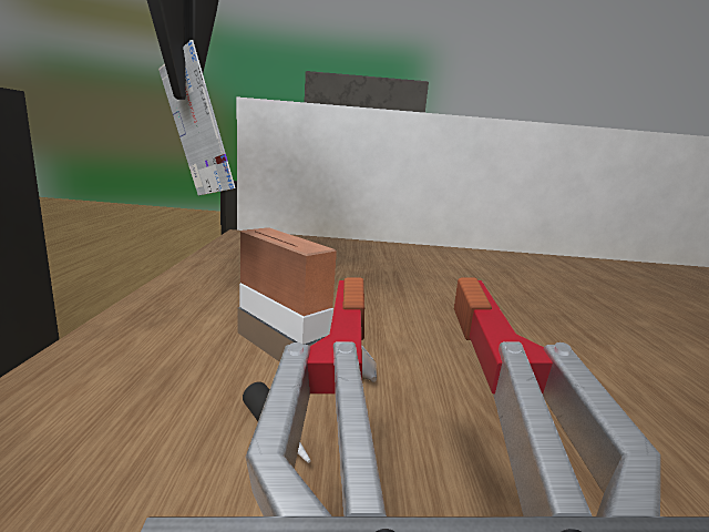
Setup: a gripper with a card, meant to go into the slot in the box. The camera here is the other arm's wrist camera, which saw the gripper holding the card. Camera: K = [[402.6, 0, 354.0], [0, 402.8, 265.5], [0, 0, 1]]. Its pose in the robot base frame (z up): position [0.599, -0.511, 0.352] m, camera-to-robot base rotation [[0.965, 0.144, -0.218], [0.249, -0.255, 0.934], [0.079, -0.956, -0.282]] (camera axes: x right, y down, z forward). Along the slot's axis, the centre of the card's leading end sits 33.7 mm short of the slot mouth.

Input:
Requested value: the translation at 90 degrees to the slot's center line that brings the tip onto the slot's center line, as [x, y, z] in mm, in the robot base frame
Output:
[29.9, 29.9, 0.0]
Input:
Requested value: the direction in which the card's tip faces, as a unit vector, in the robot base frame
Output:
[0.28, 0.05, -0.96]
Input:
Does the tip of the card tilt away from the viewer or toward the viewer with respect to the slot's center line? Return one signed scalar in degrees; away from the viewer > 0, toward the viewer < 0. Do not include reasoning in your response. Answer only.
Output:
-5.3
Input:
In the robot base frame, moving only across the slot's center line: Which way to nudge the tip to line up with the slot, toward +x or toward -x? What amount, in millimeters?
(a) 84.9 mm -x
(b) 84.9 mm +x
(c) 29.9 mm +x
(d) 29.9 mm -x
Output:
c
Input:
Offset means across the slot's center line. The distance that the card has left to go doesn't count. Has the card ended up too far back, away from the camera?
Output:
No
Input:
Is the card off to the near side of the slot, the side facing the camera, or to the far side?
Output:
near
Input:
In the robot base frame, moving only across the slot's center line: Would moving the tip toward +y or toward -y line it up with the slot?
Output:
+y
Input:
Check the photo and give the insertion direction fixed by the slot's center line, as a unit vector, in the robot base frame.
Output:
[0.00, 0.00, -1.00]
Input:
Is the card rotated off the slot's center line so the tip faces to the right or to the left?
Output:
Right
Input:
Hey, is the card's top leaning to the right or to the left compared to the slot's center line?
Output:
Left
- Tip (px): x=215, y=192
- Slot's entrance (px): x=274, y=238
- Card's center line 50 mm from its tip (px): x=192, y=115
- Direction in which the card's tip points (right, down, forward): [0.21, 0.94, 0.26]
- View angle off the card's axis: 89.3°
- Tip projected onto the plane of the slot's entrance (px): x=216, y=240
